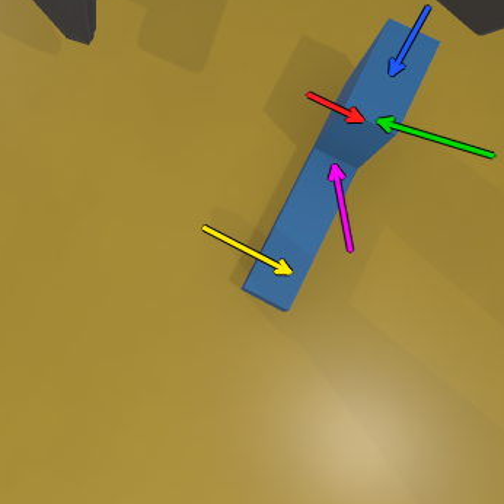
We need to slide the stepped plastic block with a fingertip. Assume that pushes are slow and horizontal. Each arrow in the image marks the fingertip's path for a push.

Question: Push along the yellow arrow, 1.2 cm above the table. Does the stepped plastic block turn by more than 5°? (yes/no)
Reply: yes
